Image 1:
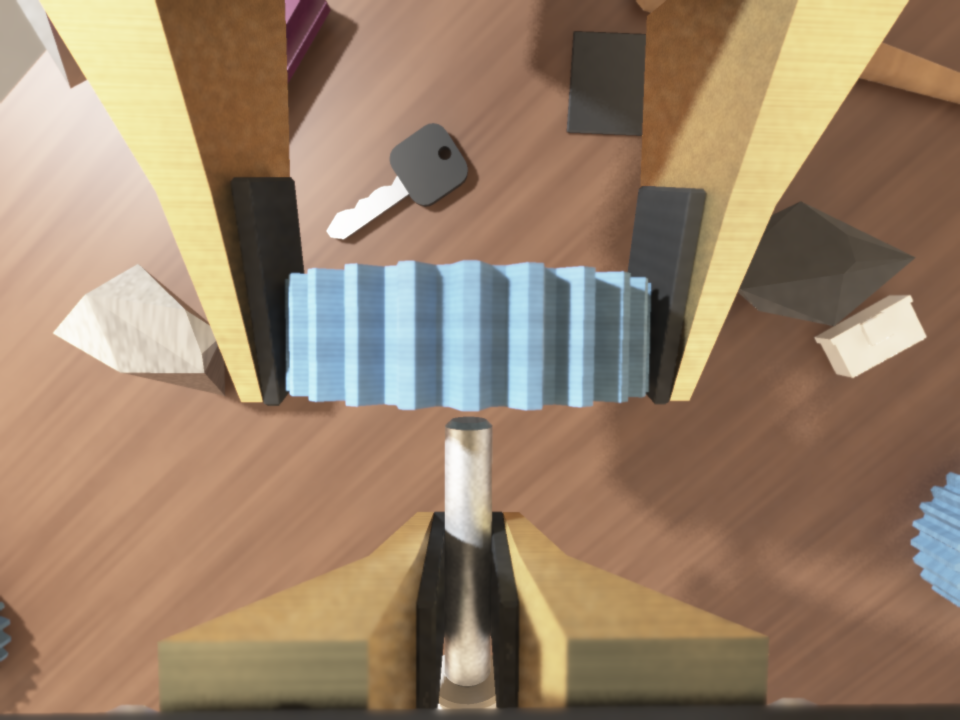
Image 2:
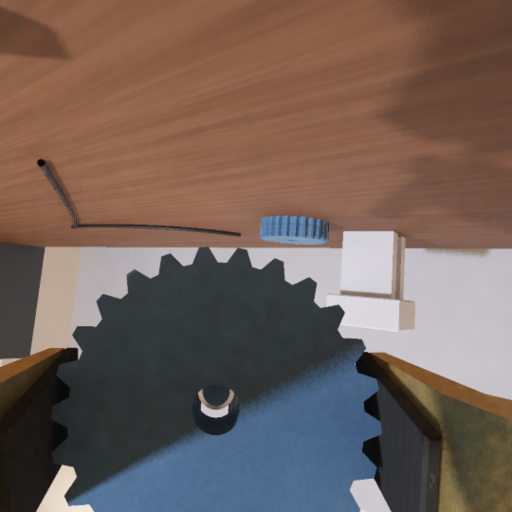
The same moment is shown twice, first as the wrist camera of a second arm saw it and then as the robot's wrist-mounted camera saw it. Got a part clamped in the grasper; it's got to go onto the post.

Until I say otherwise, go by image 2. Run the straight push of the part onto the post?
Yes. It's lined up and straight, so slide it straight on.
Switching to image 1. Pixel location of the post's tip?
(468, 419)
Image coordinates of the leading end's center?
(469, 384)
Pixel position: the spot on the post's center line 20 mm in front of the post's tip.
(469, 291)
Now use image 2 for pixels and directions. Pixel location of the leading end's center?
(216, 396)
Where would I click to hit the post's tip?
(216, 391)
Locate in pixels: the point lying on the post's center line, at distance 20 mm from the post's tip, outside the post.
(216, 409)
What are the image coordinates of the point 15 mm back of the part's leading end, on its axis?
(216, 409)
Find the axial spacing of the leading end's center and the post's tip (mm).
6 mm
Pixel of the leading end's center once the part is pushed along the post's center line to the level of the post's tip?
(216, 391)
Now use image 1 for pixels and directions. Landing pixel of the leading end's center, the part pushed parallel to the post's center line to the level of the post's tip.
(468, 419)
